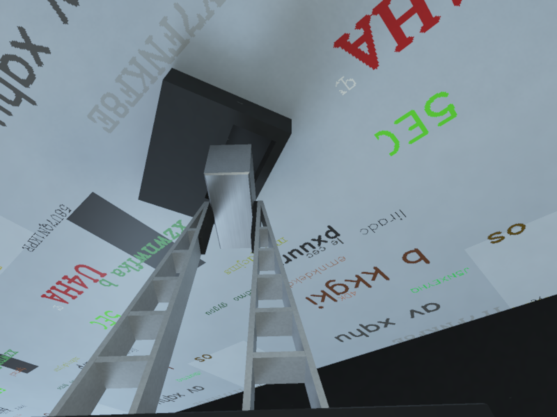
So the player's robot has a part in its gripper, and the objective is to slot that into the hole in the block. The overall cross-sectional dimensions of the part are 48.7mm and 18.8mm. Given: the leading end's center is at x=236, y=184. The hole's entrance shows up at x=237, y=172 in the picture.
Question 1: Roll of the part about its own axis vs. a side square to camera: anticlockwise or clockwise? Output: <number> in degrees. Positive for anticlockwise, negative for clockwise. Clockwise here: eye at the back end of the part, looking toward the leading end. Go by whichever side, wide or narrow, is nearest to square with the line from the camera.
11
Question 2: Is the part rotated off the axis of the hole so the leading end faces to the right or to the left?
left
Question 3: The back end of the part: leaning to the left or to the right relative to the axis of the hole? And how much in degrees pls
right, 4°
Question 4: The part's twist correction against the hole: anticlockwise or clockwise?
The twist correction is clockwise.
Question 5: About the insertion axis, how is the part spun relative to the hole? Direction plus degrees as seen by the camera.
CCW 25°
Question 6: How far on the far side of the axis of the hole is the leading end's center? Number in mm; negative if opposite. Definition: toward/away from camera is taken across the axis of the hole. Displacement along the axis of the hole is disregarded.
-3.5
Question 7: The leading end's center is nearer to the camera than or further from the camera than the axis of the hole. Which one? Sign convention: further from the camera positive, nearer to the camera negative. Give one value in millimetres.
-3.5
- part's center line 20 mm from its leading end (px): x=233, y=212
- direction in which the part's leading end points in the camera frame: [-0.02, -0.69, 0.72]
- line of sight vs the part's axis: 40°
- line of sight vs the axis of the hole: 37°
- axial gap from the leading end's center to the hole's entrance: 15.4 mm
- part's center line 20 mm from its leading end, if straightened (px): x=230, y=211
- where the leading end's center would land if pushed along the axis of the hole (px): x=240, y=167
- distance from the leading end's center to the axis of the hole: 3.6 mm
